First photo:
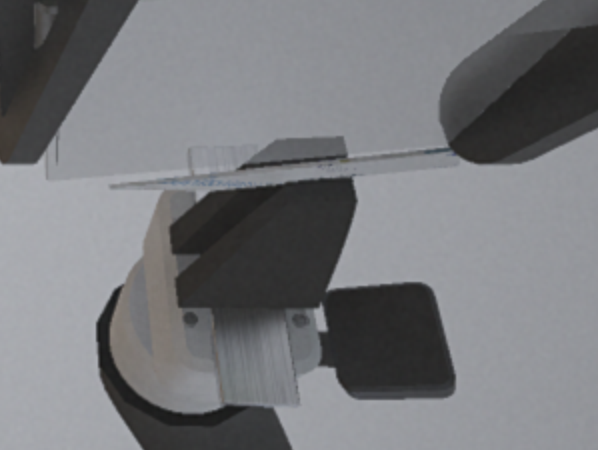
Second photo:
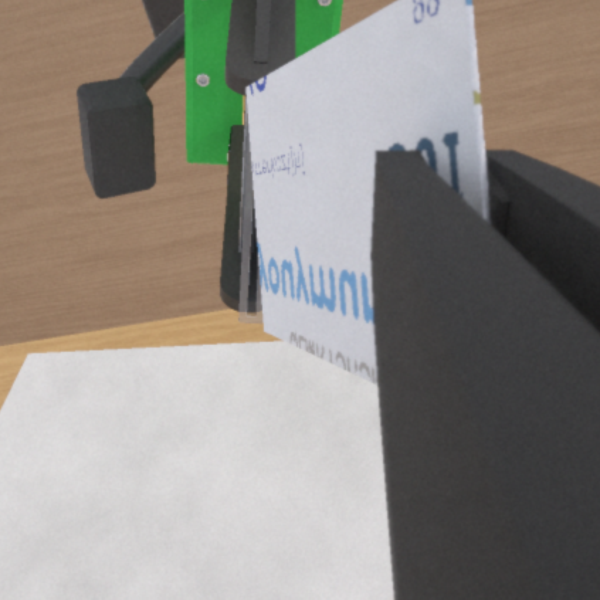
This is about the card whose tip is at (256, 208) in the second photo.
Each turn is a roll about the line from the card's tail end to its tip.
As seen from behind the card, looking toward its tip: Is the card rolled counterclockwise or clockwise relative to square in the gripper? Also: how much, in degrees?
Counterclockwise, 4.1°

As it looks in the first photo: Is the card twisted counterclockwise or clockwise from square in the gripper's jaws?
Clockwise
